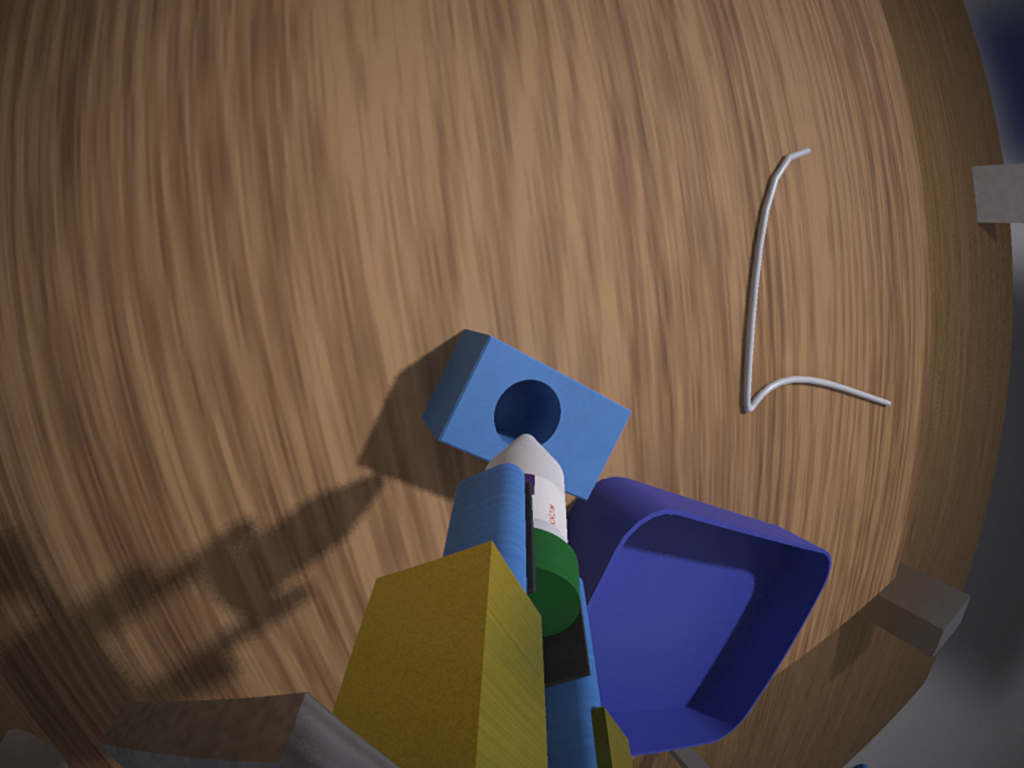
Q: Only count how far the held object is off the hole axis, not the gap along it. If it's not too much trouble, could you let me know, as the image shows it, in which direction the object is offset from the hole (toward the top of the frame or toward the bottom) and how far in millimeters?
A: Toward the bottom of the frame, 4.0 mm
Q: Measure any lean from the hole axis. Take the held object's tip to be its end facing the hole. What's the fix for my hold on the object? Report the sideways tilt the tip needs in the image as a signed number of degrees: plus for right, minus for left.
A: -22.1°
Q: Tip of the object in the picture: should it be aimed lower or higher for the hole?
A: lower
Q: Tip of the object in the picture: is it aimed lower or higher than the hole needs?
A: higher
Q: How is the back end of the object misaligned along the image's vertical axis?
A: Tilted down
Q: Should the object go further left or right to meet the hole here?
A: right
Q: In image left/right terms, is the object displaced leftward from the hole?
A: Yes
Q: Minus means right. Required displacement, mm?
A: -8.2 mm
